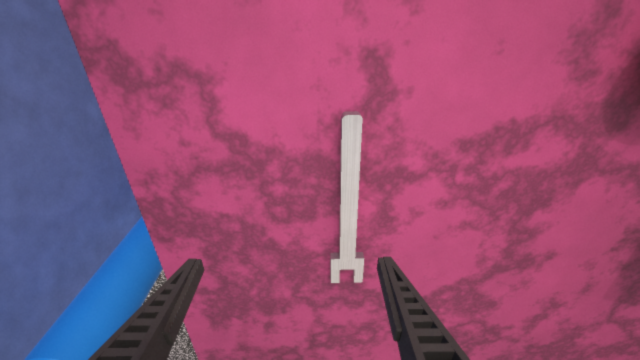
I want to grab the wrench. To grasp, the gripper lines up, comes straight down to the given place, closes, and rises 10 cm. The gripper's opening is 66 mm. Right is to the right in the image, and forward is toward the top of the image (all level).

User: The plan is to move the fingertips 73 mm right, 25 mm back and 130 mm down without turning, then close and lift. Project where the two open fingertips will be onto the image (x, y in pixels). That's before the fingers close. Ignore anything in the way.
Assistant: (353, 163) and (434, 162)

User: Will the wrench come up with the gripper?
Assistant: No.

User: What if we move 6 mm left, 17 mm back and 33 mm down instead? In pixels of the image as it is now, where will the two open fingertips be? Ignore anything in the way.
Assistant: (220, 237) and (351, 236)

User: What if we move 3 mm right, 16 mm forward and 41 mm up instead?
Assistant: (144, 349) and (430, 345)

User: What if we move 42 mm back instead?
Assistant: (222, 330) and (367, 328)

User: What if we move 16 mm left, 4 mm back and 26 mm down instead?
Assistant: (189, 227) and (331, 226)

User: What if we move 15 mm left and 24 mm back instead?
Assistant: (180, 305) and (336, 303)

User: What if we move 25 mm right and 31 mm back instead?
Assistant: (275, 314) and (426, 312)

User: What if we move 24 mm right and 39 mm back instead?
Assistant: (276, 324) and (422, 322)
